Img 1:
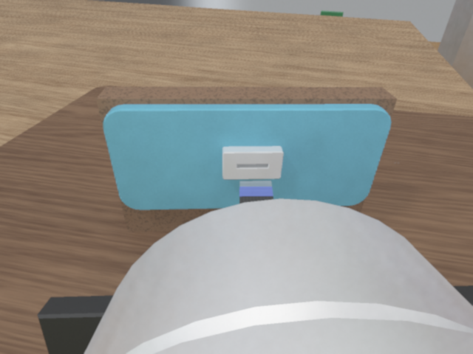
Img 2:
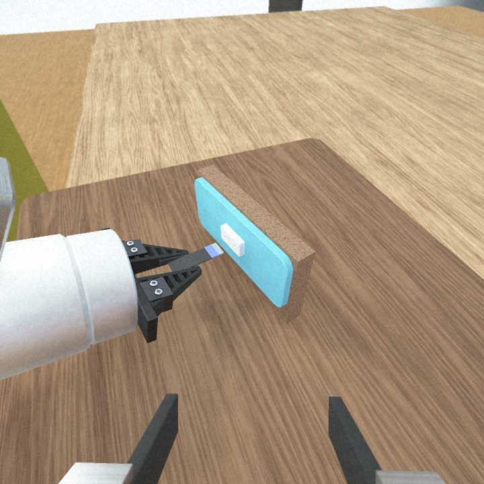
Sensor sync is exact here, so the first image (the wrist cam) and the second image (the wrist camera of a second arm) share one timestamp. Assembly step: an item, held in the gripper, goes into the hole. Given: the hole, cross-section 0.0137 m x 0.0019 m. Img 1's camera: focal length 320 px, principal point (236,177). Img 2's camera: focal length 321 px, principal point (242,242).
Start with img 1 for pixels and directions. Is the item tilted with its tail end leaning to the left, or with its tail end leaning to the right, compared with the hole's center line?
Left
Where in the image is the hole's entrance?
(252,166)
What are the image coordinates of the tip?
(255,182)
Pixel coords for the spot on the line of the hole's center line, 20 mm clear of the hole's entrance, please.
(257,194)
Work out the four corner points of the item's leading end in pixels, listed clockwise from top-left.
(239,180), (271,180), (271,183), (239,183)
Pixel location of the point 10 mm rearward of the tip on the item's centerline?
(256,197)
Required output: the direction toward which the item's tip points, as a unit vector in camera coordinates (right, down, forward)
[0.01, -0.57, 0.82]
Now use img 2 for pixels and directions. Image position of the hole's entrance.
(229,241)
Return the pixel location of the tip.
(219,248)
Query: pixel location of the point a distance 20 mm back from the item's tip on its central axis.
(196,258)
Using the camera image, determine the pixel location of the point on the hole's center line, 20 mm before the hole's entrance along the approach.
(207,252)
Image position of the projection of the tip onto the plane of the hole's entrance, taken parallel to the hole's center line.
(230,242)
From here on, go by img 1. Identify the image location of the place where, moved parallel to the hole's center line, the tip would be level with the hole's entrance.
(253,169)
